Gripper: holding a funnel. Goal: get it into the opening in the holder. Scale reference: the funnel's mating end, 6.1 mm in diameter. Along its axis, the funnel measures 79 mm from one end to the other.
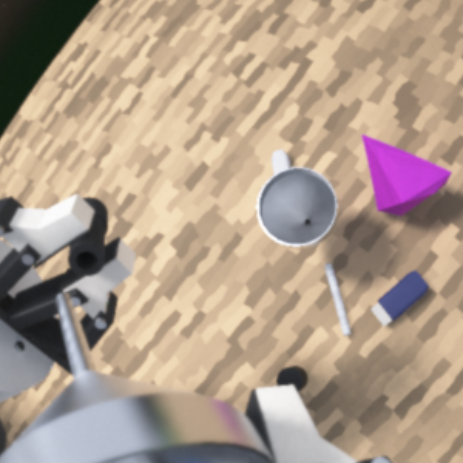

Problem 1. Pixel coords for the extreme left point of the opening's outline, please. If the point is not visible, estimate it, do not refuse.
(75, 259)
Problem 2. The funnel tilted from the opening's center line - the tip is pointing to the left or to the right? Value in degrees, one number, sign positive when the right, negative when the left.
-12
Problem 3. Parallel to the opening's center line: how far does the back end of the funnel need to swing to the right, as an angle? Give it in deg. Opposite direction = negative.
-12
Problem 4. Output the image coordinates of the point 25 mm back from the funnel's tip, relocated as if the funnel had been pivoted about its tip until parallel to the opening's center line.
(57, 355)
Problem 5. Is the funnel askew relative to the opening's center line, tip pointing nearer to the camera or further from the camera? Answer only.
further
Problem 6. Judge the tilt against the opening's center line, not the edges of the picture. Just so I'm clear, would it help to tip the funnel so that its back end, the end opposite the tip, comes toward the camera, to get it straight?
No
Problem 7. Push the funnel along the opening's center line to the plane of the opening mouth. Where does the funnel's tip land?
(68, 258)
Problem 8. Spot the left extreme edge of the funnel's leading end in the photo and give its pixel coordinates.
(55, 300)
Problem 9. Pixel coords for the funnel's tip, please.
(63, 299)
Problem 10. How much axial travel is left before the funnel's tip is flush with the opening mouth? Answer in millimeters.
25 mm
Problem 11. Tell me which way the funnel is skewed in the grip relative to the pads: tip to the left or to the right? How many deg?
13 deg left
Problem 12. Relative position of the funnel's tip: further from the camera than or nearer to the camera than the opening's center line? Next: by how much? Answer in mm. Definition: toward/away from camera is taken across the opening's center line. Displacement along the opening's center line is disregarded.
0 mm
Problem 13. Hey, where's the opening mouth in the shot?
(86, 260)
